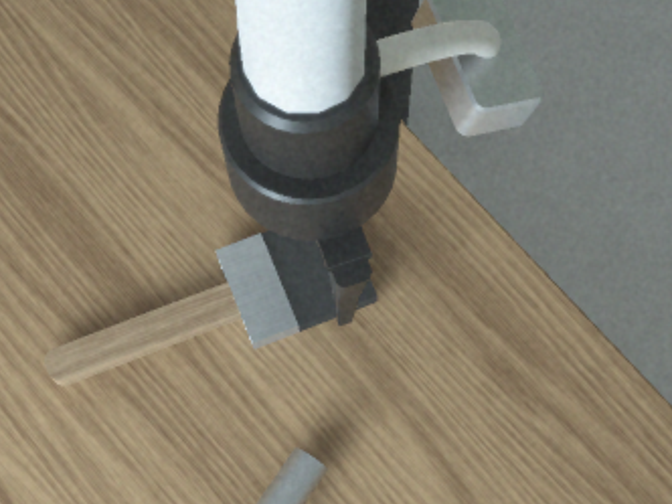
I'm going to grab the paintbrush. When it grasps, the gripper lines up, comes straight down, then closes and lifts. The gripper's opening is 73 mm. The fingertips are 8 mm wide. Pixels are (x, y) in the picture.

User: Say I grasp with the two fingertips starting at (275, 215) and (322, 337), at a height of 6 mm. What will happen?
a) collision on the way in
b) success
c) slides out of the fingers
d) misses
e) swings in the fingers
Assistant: b
